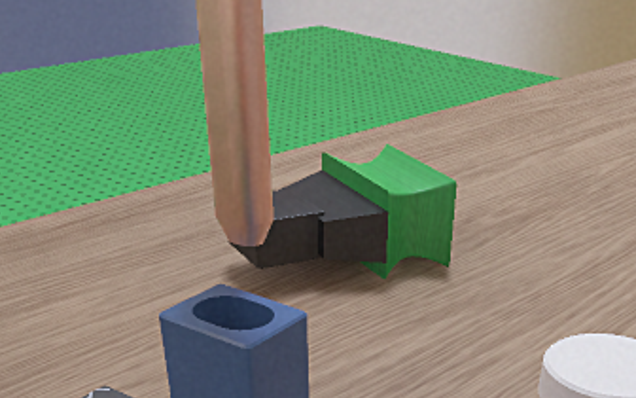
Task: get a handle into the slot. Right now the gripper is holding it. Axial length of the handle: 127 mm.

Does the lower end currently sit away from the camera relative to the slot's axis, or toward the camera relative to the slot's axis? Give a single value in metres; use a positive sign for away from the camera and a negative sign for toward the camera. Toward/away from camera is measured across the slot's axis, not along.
0.0252
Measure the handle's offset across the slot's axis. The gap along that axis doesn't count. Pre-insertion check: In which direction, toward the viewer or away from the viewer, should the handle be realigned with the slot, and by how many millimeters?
Toward the viewer, 25.2 mm
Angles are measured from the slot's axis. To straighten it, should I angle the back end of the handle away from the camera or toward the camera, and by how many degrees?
Toward the camera, 6 degrees
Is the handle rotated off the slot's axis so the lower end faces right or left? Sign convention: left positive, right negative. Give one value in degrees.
0
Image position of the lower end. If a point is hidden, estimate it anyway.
[246, 241]
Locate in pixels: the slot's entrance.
[233, 312]
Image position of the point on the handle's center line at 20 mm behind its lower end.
[236, 112]
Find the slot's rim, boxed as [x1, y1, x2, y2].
[192, 296, 274, 330]
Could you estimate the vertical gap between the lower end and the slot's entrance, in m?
0.0012
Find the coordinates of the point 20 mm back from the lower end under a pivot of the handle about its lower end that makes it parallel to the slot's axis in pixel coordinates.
[237, 114]
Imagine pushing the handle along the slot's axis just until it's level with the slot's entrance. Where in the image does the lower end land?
[246, 248]
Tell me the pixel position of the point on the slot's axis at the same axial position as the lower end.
[232, 304]
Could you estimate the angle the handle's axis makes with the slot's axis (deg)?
6
